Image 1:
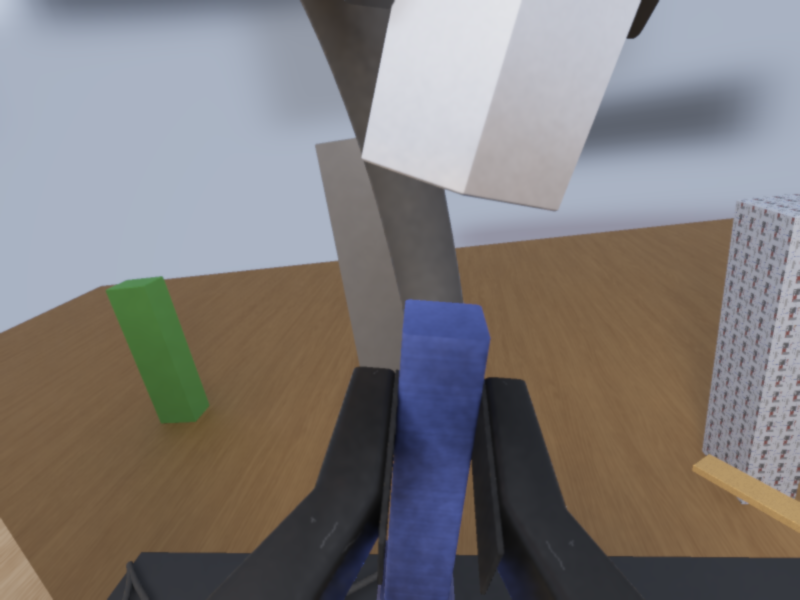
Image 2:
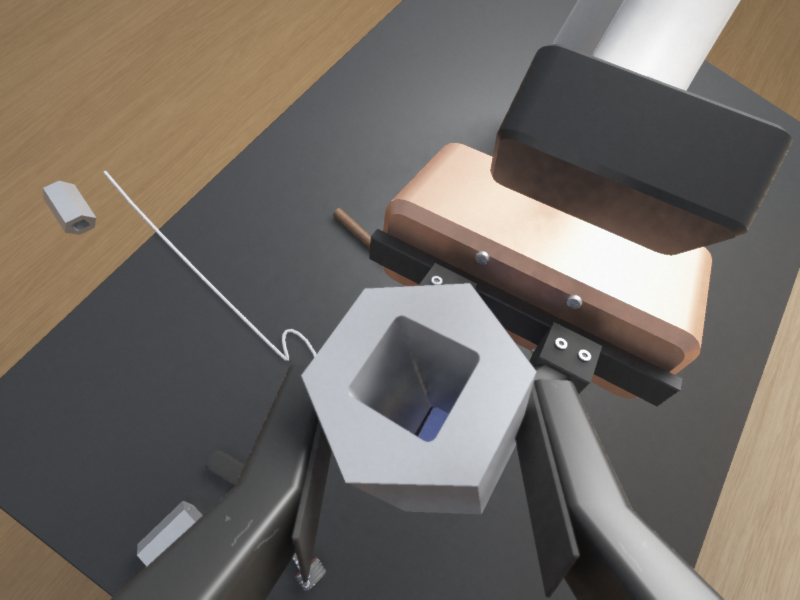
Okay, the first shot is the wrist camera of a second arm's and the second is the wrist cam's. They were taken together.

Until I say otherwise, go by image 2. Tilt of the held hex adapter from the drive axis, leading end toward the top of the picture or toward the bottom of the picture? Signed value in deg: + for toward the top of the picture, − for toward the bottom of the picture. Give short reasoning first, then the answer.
Leading end at (442, 445)
30 mm back along its center line: (426, 405)
If it were straight, that would be at (458, 422)
The difference has a component of 17.1 px toward the top of the picture
At about 6.54 px/mm, that's 17.1 / 6.54 = 2.6 mm
Its back end leans asin(2.6 / 30) = 5° that way, so its leading end points toward the bottom of the picture
Final answer: -5
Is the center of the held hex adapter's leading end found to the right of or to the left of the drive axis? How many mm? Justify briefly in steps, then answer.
Leading end at (442, 445), drive at (444, 439)
Gap along the axis ≈ 20.5 mm
Pushed straight on, it lands at (436, 454)
Its miss has a component of 8.3 px to the left
Scale that way ≈ 3.84 px/mm
Offset = 8.3 / 3.84 = 2.2 mm
Final answer: left, 2.2 mm
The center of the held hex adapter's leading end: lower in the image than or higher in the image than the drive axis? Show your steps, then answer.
Leading end at (442, 445), drive at (444, 439)
Gap along the axis ≈ 20.5 mm
Pushed straight on, it lands at (436, 454)
Its miss has a component of 15.1 px toward the bottom of the picture
Scale that way ≈ 4.03 px/mm
Offset = 15.1 / 4.03 = 3.7 mm
Final answer: lower
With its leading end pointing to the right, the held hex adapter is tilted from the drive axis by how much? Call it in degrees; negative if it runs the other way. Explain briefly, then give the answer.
Leading end at (442, 445)
30 mm back along its center line: (426, 405)
If it were straight, that would be at (458, 422)
The difference has a component of 30.6 px to the left
At about 6.43 px/mm, that's 30.6 / 6.43 = 4.8 mm
Its back end leans asin(4.8 / 30) = 9° that way, so its leading end points to the right
Final answer: 9
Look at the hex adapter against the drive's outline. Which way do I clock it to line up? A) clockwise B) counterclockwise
B
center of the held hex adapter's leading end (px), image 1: (457, 179)
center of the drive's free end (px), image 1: (444, 318)
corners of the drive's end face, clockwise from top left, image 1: (405, 299), (480, 304), (491, 341), (402, 334)
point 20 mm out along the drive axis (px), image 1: (459, 187)
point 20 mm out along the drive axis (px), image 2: (451, 427)
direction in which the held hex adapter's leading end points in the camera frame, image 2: [0.17, 0.49, 0.85]
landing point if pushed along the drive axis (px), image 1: (443, 306)
